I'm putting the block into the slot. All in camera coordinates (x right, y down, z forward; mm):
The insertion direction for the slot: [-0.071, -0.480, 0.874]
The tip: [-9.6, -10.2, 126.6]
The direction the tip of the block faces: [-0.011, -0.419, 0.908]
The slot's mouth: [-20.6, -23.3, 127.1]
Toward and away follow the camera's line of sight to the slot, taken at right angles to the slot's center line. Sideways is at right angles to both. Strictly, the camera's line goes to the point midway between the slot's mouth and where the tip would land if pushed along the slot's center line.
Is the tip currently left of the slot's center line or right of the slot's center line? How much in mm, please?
right, 12.0 mm
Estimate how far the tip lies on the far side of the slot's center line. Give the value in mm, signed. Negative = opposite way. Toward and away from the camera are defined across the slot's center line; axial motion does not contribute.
9.6
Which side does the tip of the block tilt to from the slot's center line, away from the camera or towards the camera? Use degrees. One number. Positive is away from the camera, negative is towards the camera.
3
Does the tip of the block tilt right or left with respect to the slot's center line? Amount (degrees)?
right, 4°
